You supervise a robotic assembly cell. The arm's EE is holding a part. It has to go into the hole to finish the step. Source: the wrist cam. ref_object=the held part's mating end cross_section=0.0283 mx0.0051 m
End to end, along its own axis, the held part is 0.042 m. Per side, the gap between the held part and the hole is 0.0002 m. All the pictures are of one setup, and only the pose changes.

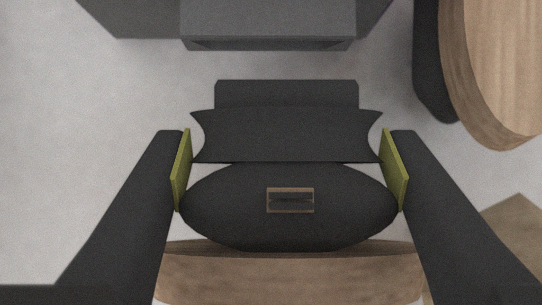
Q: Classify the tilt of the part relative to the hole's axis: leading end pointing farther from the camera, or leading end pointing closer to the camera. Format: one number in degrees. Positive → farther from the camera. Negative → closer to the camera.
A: 0

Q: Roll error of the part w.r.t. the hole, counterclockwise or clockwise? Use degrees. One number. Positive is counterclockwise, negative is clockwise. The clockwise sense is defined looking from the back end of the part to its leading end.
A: 1

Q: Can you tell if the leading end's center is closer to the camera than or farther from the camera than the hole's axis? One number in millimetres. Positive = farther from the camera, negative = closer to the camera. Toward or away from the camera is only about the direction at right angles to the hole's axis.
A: 5.0

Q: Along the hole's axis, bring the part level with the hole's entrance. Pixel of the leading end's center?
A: (285, 52)

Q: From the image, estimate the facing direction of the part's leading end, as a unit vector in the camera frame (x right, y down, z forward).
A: [0.00, -1.00, 0.06]

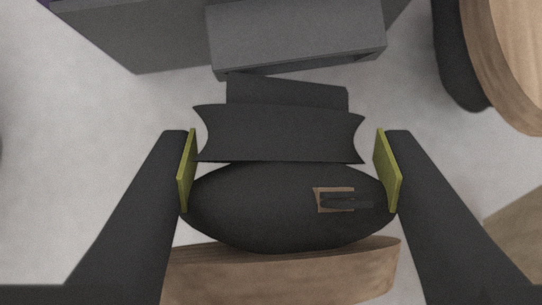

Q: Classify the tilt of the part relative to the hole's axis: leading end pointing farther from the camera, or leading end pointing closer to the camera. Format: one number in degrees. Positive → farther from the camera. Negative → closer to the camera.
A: 1

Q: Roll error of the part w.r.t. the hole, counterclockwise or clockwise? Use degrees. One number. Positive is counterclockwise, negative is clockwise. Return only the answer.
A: -30

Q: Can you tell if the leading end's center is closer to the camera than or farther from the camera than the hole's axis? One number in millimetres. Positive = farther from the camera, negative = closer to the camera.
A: 4.5

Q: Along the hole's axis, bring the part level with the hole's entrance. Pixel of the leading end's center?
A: (284, 74)

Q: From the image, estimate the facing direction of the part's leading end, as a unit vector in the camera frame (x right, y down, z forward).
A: [0.00, -1.00, 0.06]

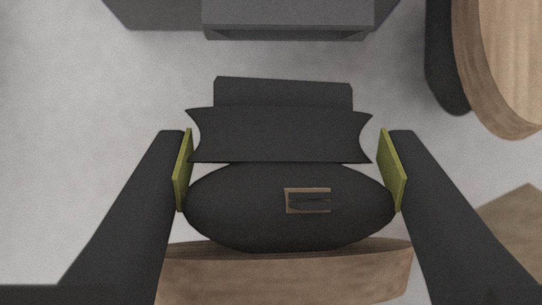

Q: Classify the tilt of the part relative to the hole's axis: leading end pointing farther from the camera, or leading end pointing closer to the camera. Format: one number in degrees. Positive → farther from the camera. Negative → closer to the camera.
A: 0

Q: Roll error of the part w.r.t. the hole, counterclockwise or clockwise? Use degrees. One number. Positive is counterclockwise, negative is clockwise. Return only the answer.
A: -12

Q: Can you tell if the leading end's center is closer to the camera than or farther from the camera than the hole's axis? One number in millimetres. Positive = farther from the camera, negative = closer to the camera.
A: 3.5

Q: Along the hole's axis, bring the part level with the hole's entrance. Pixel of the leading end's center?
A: (282, 40)

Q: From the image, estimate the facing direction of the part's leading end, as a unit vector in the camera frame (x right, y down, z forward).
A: [0.00, -1.00, 0.05]
